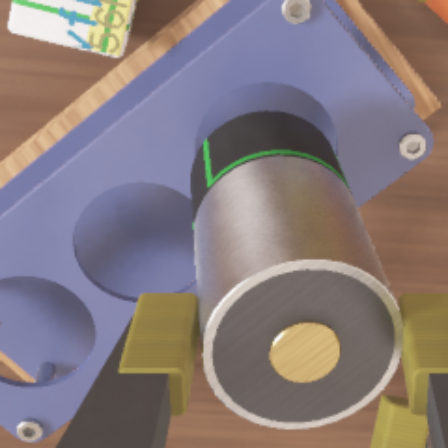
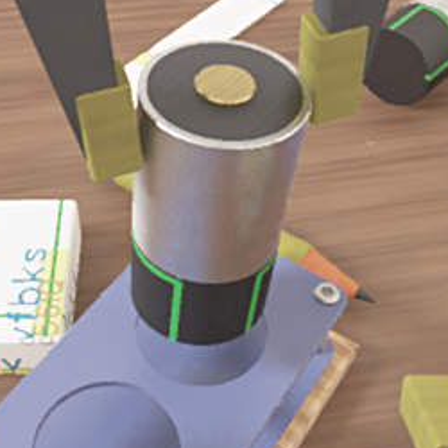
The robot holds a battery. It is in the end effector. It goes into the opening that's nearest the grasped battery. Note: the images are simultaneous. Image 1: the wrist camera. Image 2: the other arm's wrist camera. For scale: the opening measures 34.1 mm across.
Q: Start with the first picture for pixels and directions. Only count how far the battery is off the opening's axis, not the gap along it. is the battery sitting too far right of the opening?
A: no
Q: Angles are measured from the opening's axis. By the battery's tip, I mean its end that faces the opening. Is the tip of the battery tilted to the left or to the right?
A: The tip is tilted to the left.
